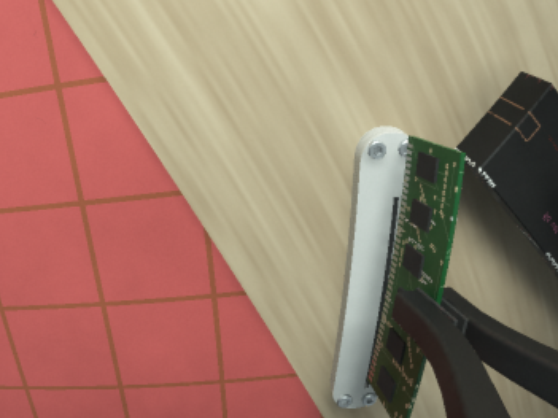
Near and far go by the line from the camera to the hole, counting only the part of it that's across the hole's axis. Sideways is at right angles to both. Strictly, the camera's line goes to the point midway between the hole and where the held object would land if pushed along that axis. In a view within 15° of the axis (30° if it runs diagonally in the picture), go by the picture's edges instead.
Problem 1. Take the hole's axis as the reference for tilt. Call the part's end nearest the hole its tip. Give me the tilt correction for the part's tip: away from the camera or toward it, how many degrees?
Toward the camera, 4°
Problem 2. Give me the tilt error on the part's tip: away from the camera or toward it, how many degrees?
Away from the camera, 4°
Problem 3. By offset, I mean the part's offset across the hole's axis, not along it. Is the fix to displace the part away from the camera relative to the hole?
Yes
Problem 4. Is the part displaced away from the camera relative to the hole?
No
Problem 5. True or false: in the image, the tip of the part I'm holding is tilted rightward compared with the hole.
False
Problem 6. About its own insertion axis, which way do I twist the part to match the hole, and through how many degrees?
Counterclockwise, through 5 degrees.
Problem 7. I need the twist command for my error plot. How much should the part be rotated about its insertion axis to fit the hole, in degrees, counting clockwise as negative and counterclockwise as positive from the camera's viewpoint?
5°
